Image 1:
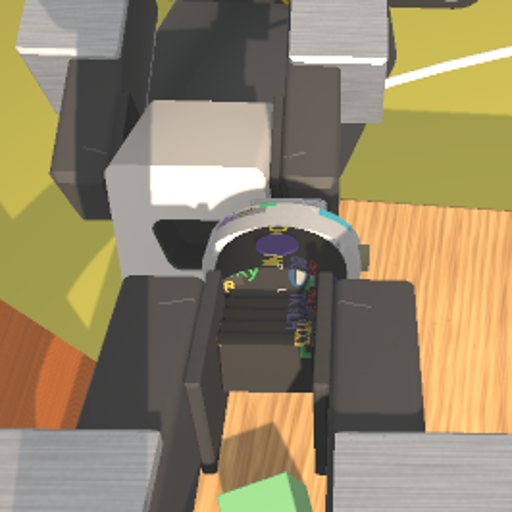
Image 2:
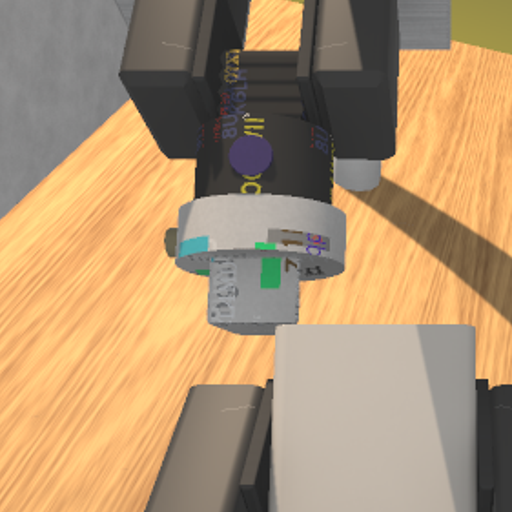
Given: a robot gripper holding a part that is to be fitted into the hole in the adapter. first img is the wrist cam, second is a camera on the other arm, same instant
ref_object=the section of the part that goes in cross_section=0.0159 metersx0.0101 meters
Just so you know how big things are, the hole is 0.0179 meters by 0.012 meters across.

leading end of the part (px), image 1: [289, 218]
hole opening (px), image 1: [197, 245]
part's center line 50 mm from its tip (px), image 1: [267, 363]
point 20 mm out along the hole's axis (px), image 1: [180, 295]
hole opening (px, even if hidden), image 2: [378, 348]
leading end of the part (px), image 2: [258, 329]
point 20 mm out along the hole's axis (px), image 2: [380, 247]
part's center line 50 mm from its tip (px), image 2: [269, 72]
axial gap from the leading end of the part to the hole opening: 1.8 mm
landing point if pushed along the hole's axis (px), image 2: [258, 338]
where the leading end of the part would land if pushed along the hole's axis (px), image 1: [289, 214]
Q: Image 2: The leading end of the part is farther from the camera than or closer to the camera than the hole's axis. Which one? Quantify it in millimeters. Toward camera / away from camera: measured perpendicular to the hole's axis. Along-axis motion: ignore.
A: closer, 4.4 mm
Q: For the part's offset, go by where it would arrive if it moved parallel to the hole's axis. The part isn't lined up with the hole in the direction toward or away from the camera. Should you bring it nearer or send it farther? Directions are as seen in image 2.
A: Farther
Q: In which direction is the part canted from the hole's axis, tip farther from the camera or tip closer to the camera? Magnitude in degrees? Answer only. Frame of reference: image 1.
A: 0.0°
